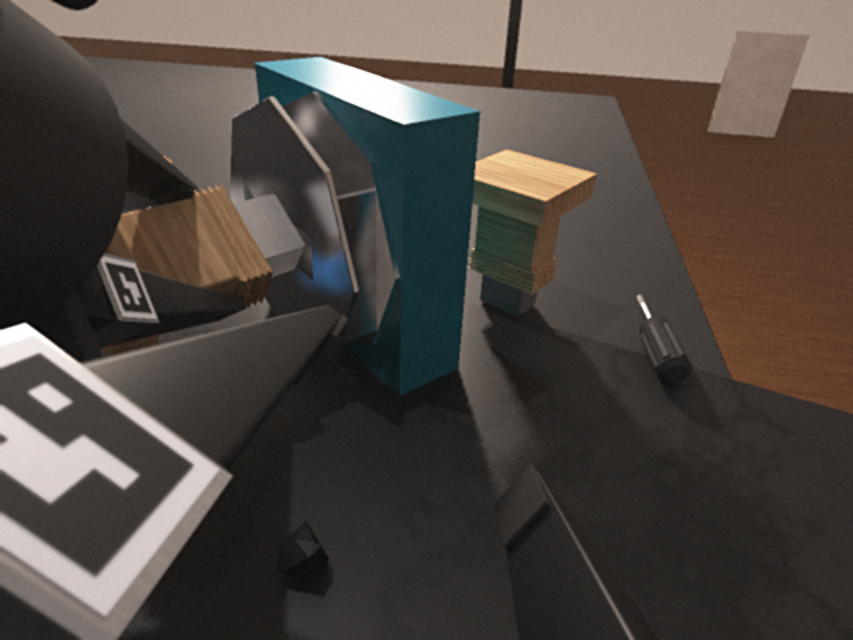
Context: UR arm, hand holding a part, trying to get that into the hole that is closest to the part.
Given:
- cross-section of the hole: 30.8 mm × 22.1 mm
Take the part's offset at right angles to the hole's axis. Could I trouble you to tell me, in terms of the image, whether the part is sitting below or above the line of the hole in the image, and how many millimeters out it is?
Above, 8 mm
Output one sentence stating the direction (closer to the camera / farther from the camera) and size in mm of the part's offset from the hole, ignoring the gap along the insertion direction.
The part is 11 mm closer to the camera.
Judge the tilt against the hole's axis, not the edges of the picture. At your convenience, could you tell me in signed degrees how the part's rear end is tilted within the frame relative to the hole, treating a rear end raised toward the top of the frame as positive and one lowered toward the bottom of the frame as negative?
-2°
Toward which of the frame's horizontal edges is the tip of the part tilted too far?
Toward the top edge
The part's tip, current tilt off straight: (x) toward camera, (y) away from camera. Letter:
y
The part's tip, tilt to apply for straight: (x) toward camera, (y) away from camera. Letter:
x
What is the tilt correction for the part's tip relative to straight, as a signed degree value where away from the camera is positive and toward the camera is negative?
-3°
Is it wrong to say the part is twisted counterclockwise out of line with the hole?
Yes
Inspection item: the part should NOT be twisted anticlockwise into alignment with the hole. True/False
False
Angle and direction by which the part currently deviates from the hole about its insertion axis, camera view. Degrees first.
34° clockwise
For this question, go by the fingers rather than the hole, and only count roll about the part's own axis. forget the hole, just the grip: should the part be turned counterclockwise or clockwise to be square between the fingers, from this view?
clockwise
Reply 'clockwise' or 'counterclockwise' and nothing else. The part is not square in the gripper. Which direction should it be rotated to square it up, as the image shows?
clockwise
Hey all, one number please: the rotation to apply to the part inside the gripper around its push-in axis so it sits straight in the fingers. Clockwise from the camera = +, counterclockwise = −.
12°
